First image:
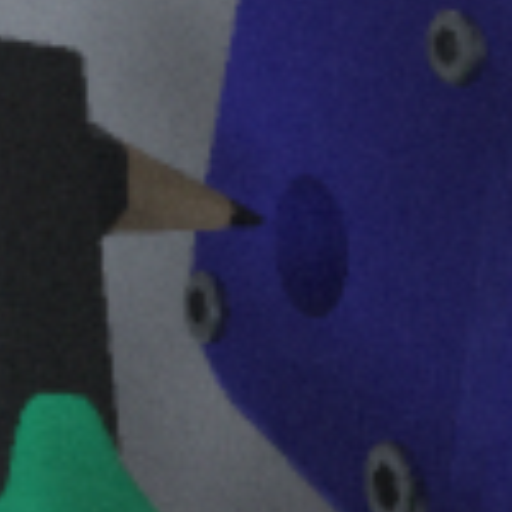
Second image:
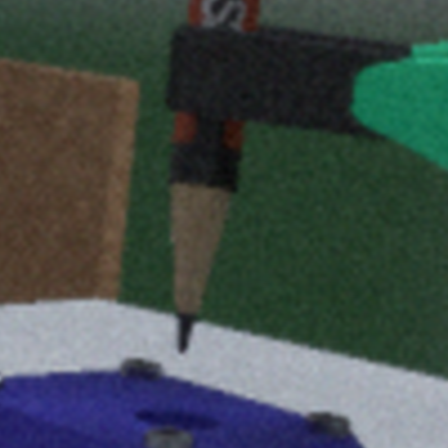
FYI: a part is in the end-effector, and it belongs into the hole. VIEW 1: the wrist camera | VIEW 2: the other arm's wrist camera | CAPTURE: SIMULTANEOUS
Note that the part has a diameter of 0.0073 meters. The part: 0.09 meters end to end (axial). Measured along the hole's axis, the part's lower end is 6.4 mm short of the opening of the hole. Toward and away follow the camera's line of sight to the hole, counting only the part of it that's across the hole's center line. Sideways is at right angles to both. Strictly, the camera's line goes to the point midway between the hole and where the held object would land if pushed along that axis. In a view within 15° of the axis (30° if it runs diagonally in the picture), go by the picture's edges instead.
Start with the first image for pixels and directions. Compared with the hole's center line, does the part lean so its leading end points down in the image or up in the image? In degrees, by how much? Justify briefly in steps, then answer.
Leading end at (260, 220)
10 mm back along its center line: (167, 198)
If it were straight, that would be at (154, 206)
The difference has a component of 9.2 px up in the image
At about 16.3 px/mm, that's 9.2 / 16.3 = 0.6 mm
Its back end leans asin(0.6 / 10) = 3° that way, so its leading end points down in the image
Answer: down, 3°
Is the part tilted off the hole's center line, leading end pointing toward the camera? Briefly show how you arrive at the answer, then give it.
Leading end at (260, 220)
10 mm back along its center line: (167, 198)
If it were straight, that would be at (154, 206)
The difference has a component of 11.8 px toward the camera
At about 7.71 px/mm, that's 11.8 / 7.71 = 1.5 mm
Its back end leans asin(1.5 / 10) = 9° that way, so its leading end points away from the camera
Answer: no
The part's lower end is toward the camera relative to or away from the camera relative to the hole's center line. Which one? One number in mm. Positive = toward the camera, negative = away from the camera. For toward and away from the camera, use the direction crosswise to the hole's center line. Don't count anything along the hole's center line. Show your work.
The first image: leading end at (260, 220), hole at (309, 244)
The second image: leading end at (181, 354), hole at (177, 419)
Let g be the gap along the axis, d the offset away from the first image's camera, and s the offset downward in the first image
s ≈ -1.1 mm
In the first image it looks 3.7 mm out along the axis: 0.77 g + 0.64 d = 3.7
In the second image it looks 6.6 mm out along the axis: 0.98 g - 0.18 d - 0.08 s = 6.6
Solving: g = 6.3 mm, d = -1.8 mm
Answer: 1.8
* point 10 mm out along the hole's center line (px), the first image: (208, 231)
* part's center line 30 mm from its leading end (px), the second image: (217, 61)
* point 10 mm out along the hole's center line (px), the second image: (188, 323)
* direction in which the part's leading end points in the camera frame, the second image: [-0.13, 0.99, 0.06]
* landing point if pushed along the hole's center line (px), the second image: (175, 414)
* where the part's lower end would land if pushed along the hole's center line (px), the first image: (324, 229)
